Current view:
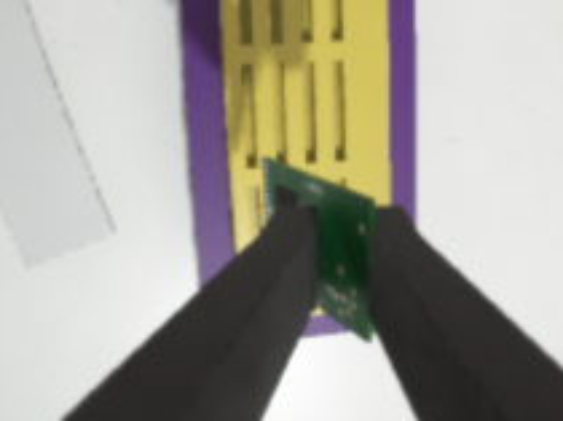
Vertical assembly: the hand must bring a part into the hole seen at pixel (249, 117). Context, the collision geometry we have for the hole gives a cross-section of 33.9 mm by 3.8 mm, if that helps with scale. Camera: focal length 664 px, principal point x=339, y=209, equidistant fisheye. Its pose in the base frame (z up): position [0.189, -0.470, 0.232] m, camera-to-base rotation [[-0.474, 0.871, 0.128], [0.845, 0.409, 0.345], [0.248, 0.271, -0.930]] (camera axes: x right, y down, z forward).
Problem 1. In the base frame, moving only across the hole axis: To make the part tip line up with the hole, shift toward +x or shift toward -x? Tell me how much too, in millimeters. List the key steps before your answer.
Move to the right ≈ 1.2 mm, along [-0.49, 0.87, 0.00]
Move toward the bottom of the picture ≈ -20.4 mm, along [0.87, 0.49, 0.00]
x: 1.2 × -0.49 + -20.4 × 0.87 = -18.3 mm
So: 18.3 mm -x
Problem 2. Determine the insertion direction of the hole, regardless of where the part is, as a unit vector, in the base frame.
[0.00, 0.00, -1.00]
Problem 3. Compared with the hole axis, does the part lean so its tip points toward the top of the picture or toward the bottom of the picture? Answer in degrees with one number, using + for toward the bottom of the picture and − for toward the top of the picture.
0
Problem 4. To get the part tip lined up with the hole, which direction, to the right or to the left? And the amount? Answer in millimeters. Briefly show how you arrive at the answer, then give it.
Tip at x=266, y=214, hole at x=249, y=117
Gap along the axis ≈ 41.7 mm
Pushed straight in, it lands at x=247, y=179
Its miss has a component of 3.6 px to the left
Scale that way ≈ 3.06 px/mm
Offset = 3.6 / 3.06 = 1.2 mm
So: 1.2 mm right
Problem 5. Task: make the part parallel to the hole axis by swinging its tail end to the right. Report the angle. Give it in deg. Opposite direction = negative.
-17
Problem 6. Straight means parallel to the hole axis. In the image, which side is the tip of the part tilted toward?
Left
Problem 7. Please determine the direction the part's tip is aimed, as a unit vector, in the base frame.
[0.15, -0.25, -0.96]
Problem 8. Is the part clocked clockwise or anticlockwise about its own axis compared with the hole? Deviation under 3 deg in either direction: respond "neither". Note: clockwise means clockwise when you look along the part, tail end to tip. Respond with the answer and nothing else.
neither
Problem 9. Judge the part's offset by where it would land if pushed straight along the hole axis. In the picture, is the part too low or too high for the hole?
It's too low in the picture.
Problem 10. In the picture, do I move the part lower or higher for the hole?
Move it higher in the picture.
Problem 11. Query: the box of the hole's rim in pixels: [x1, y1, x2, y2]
[241, 64, 258, 168]
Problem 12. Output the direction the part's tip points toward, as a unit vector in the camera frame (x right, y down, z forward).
[-0.51, -0.23, 0.83]
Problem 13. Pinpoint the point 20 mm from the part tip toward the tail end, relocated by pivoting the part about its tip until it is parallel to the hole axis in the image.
x=278, y=237
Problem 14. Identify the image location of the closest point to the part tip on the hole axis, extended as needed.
x=268, y=139
